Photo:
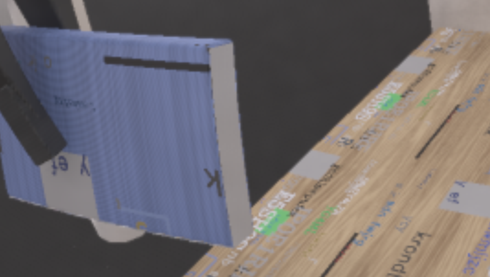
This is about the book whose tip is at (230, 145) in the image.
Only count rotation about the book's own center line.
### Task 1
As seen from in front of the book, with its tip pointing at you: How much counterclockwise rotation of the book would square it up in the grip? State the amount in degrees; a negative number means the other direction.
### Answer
17.8

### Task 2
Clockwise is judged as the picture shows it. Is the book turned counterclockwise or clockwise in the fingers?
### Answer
Clockwise
